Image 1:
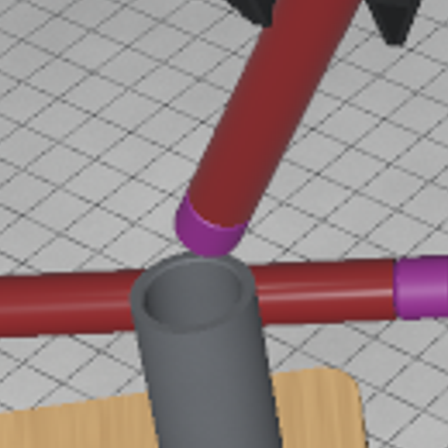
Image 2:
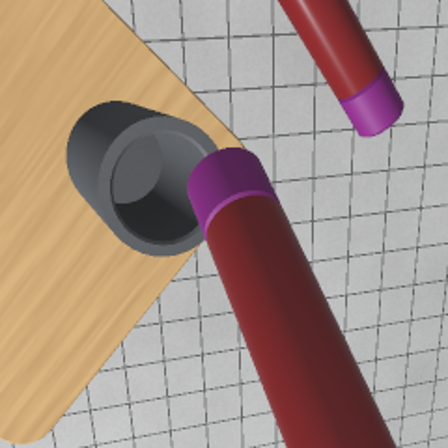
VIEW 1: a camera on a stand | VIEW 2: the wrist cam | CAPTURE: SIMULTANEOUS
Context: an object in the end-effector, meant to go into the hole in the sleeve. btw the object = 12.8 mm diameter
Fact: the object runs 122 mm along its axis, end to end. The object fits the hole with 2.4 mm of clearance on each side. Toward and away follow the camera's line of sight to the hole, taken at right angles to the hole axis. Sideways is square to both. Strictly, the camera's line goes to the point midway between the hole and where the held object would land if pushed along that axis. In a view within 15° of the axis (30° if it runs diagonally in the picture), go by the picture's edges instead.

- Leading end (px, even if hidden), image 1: (207, 228)
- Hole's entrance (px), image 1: (192, 291)
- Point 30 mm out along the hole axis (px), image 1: (168, 163)
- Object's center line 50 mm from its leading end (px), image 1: (276, 87)
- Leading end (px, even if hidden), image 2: (223, 178)
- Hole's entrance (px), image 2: (164, 189)
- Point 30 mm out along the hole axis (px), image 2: (218, 225)
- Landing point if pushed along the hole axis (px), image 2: (209, 171)
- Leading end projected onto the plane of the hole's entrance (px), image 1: (213, 262)
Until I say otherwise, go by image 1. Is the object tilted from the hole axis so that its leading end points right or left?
Left
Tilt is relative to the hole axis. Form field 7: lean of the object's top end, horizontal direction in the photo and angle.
Right, 18°
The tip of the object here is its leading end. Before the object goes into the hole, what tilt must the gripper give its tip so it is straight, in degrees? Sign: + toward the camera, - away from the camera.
+24°
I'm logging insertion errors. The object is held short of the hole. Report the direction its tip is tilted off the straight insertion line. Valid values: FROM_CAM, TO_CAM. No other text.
FROM_CAM
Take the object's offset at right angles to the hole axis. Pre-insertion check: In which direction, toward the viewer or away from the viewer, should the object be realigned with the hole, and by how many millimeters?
Toward the viewer, 7.0 mm
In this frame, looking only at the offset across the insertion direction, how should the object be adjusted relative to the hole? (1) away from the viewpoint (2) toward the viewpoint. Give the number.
2
